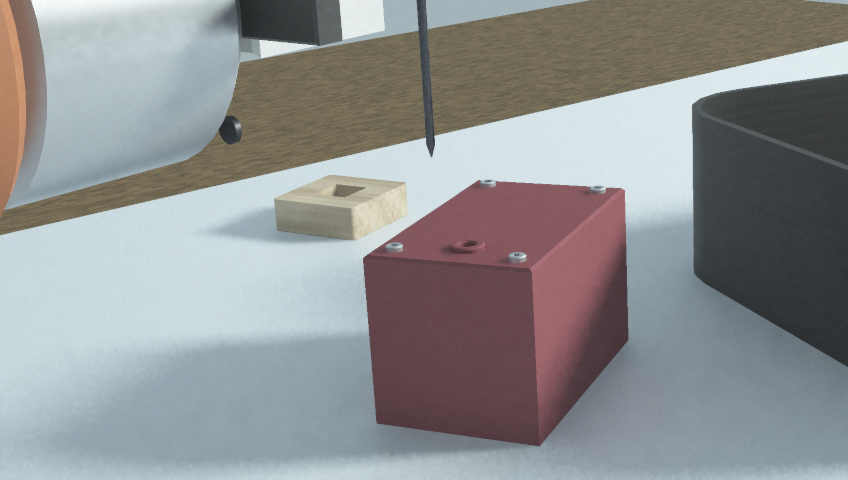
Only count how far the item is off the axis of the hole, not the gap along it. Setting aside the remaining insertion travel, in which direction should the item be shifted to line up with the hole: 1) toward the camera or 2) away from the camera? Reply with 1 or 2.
2
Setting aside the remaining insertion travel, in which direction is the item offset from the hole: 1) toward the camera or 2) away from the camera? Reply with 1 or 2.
1
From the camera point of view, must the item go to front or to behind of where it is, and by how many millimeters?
To behind, 7.0 mm
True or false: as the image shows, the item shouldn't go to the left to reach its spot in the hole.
True
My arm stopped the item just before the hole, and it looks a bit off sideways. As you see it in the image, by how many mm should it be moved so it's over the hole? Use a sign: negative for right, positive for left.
-6.8 mm
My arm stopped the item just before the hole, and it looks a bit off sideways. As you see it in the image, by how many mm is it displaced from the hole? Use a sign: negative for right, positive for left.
+6.8 mm
